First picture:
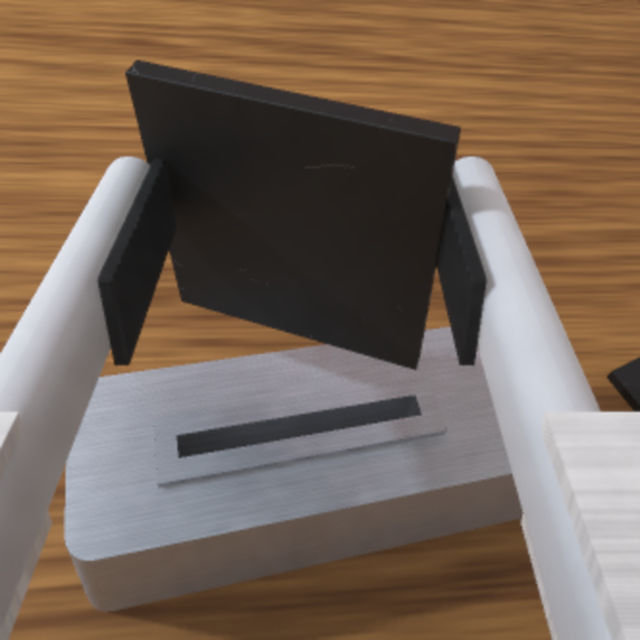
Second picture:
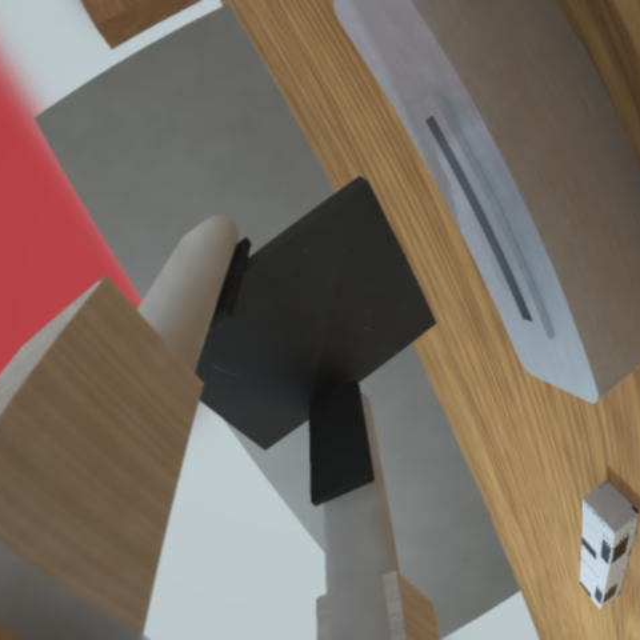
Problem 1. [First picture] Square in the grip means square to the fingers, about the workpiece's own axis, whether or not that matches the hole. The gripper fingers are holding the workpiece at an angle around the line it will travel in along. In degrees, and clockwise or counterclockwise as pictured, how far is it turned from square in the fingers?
19 degrees, clockwise

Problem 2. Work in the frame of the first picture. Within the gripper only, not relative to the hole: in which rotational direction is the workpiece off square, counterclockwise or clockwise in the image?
Clockwise

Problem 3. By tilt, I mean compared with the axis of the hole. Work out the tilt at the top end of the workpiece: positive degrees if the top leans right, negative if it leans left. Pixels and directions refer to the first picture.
-7°

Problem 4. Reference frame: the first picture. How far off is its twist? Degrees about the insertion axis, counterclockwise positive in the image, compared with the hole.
-32

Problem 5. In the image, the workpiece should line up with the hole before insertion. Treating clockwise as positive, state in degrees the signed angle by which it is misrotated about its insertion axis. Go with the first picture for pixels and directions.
+32°

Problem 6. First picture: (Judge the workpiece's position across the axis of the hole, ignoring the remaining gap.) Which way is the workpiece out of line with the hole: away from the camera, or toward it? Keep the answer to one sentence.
It is out of line away from the camera.

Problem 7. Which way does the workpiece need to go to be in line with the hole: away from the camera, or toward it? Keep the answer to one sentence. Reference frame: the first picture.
It needs to go toward the camera.

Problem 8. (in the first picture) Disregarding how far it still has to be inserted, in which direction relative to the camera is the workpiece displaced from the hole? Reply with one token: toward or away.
away

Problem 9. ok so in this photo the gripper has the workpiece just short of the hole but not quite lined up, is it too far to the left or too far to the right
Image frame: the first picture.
too far to the left

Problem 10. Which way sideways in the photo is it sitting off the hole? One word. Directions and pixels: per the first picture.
left
